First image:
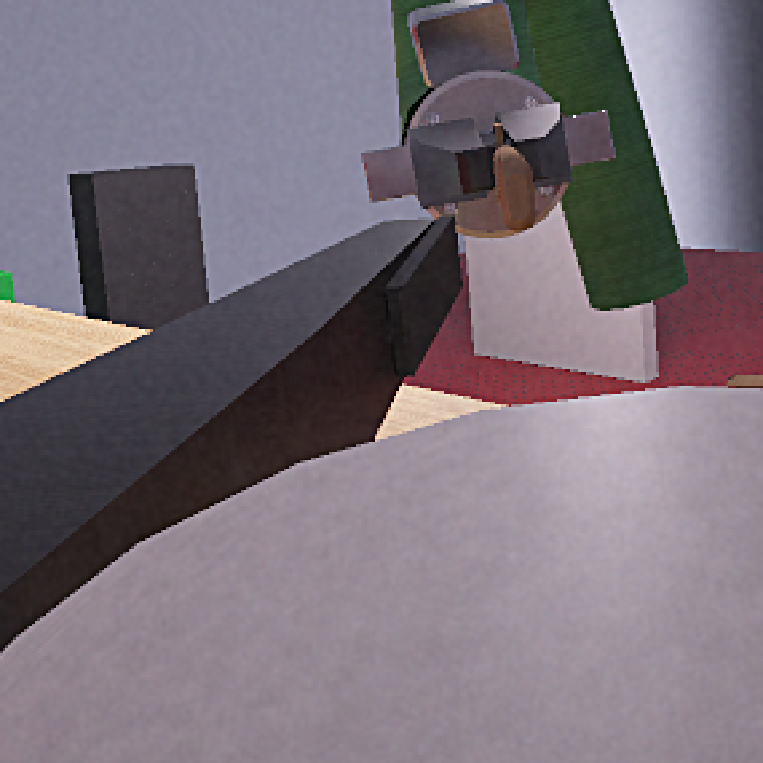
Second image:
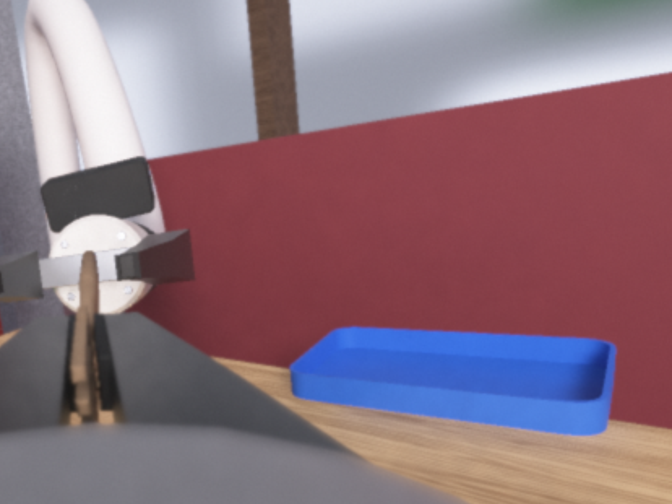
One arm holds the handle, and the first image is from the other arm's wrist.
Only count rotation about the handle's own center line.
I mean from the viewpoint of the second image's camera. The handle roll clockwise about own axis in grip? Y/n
no
